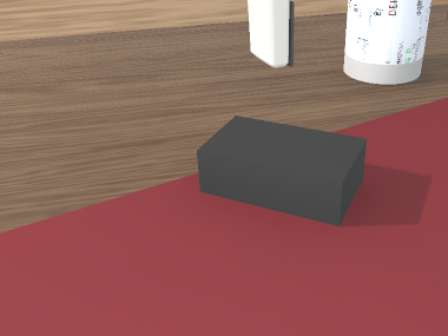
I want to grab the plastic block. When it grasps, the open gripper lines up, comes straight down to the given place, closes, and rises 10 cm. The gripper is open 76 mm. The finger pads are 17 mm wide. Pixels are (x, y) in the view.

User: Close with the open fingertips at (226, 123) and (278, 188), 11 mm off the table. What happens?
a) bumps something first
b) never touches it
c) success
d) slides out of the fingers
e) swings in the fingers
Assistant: a
